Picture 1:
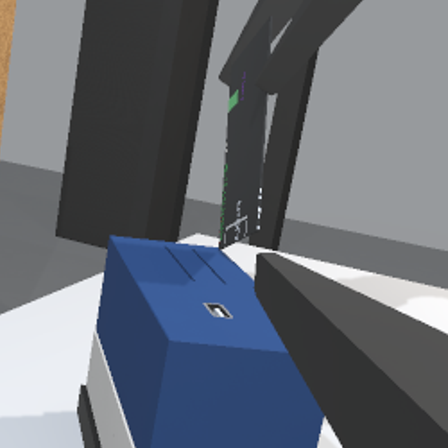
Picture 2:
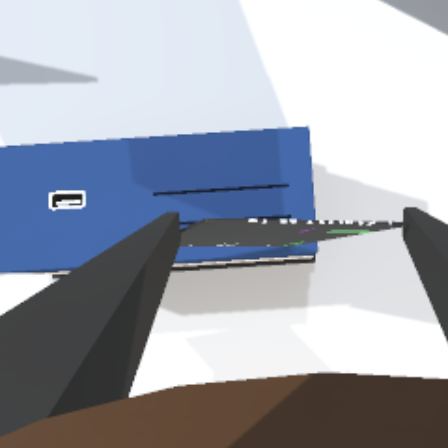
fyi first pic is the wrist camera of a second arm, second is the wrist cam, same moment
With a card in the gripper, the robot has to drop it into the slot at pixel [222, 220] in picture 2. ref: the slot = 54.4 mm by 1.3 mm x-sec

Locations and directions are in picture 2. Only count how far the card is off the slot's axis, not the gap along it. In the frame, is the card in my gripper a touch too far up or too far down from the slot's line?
down

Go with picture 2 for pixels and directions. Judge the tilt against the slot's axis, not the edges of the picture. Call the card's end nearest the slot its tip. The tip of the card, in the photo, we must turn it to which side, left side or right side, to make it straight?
right

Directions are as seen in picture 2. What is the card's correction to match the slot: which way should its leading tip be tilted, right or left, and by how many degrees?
Right, 22 degrees

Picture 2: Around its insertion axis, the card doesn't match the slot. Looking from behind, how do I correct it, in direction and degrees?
Counter-clockwise by 3°
